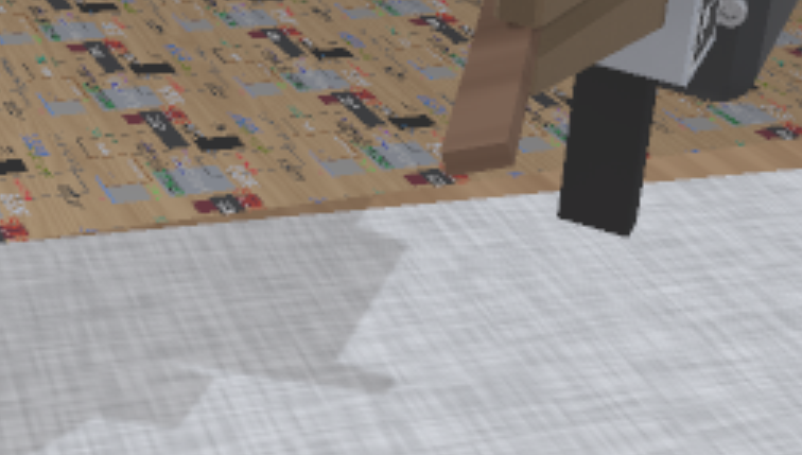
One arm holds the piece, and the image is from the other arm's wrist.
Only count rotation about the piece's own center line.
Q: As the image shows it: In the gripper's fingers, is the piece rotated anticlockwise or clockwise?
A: Anticlockwise
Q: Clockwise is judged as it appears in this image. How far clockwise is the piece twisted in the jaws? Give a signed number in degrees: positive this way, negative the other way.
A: -19
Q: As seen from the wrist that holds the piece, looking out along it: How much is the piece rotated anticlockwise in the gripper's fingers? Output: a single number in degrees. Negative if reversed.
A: -19
